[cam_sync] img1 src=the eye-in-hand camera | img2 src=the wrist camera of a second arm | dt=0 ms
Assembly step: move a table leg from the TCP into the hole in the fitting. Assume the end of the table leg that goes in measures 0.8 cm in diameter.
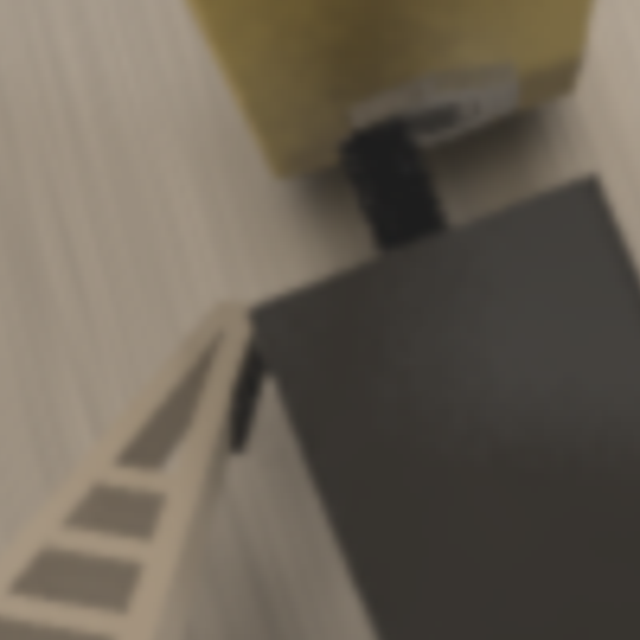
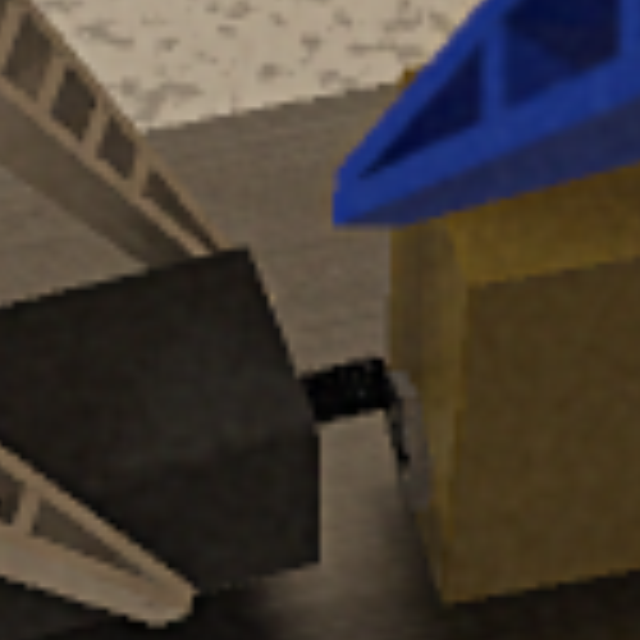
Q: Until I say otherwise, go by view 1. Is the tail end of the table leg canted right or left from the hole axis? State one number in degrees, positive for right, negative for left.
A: 5

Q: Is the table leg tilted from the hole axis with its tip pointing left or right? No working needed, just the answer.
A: left

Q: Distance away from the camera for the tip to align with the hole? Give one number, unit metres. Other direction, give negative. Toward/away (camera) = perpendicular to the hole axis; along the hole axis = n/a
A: 0.0051

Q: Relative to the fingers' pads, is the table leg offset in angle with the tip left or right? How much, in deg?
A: left, 29 degrees

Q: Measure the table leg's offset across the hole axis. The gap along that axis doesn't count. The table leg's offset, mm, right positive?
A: -6.6 mm

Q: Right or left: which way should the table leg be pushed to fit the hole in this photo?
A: It should be pushed to the right.

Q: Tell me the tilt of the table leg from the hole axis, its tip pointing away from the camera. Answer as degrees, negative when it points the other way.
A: 0
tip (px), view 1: (371, 133)
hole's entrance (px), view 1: (438, 119)
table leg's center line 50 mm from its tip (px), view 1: (572, 622)
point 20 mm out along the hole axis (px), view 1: (498, 311)
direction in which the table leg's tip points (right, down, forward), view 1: [-0.38, -0.87, 0.31]
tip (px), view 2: (384, 381)
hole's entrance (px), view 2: (399, 441)
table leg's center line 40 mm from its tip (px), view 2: (97, 453)
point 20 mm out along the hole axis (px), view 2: (254, 467)
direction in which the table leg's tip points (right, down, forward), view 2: [0.96, -0.25, 0.10]
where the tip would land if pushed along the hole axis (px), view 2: (389, 380)
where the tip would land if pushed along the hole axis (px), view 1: (369, 126)
